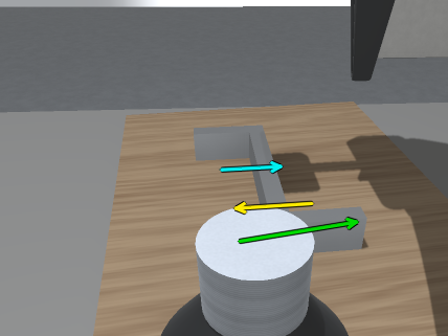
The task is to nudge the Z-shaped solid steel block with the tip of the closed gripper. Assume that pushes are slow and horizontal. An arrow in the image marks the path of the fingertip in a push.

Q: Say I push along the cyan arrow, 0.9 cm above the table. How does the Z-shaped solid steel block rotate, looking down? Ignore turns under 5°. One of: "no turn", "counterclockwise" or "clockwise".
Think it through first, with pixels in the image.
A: The push goes from (221, 169) to (280, 166).
In the image, it goes mostly right.
The center of mass is at (266, 180). Projected to the push's height, it's at (265, 184).
The push's line passes above the center of mass.
Pushing right, above the center of mass, turns it clockwise.
Answer: clockwise
